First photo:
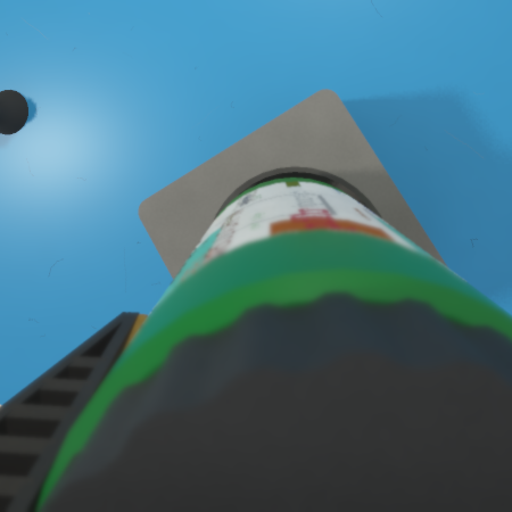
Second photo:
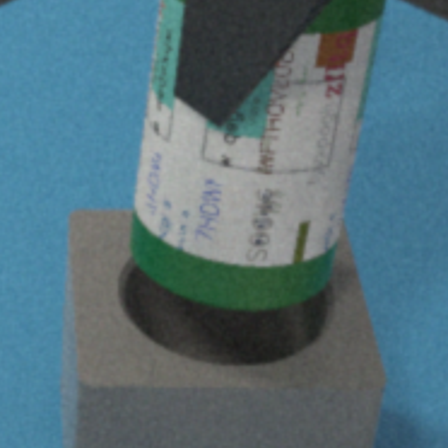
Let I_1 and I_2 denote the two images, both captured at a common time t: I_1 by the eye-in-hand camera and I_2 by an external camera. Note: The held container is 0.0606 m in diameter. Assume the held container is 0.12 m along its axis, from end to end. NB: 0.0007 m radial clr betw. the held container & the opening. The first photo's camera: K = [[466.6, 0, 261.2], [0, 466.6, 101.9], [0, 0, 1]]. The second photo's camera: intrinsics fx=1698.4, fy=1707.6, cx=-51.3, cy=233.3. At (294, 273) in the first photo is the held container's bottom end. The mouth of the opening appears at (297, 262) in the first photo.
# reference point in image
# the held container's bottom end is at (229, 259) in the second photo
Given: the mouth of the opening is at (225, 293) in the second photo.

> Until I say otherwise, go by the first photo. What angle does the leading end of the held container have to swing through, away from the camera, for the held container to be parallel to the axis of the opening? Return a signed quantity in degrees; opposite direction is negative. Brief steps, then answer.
Leading end at (294, 273)
50 mm back along its center line: (305, 341)
If it were straight, that would be at (273, 344)
The difference has a component of 12.8 px towards the camera
At about 4.76 px/mm, that's 12.8 / 4.76 = 2.7 mm
Its back end leans asin(2.7 / 50) = 3° that way, so its leading end points away from the camera
Final answer: -3

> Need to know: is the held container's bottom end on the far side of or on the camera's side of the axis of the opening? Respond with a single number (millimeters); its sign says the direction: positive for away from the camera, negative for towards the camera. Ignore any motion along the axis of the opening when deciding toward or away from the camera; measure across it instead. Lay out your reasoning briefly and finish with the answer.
The first photo: leading end at (294, 273), opening at (297, 262)
The second photo: leading end at (229, 259), opening at (225, 293)
Let g be the gap along the axis, d the offset away from the first photo's camera, and s the offset to the right in the first photo
s ≈ -0.1 mm
In the first photo it looks 3.4 mm out along the axis: 0.28 g + 0.96 d = 3.4
In the second photo it looks 10.4 mm out along the axis: 0.78 g - 0.38 d + 0.49 s = 10.4
Solving: g = 13.2 mm, d = -0.3 mm
Final answer: -0.3

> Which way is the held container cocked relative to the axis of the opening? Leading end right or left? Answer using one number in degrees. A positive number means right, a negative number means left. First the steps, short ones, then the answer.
Leading end at (294, 273)
50 mm back along its center line: (305, 341)
If it were straight, that would be at (273, 344)
The difference has a component of 30.6 px right
At about 4.84 px/mm, that's 30.6 / 4.84 = 6.3 mm
Its back end leans asin(6.3 / 50) = 7° that way, so its leading end points left
Final answer: -7
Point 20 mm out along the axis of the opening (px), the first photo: (292, 281)
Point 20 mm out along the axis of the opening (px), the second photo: (232, 241)
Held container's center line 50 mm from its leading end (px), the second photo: (254, 108)
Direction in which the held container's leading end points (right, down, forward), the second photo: [-0.06, 0.86, 0.50]
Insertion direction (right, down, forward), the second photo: [0.00, 0.79, 0.61]
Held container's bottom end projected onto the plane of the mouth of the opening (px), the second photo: (224, 293)
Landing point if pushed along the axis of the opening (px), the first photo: (297, 261)

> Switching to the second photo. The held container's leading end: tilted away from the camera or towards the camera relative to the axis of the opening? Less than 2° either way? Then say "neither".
Towards

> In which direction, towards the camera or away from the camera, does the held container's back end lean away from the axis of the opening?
Away

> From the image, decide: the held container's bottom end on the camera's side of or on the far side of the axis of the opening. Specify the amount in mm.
Far side, 0.1 mm
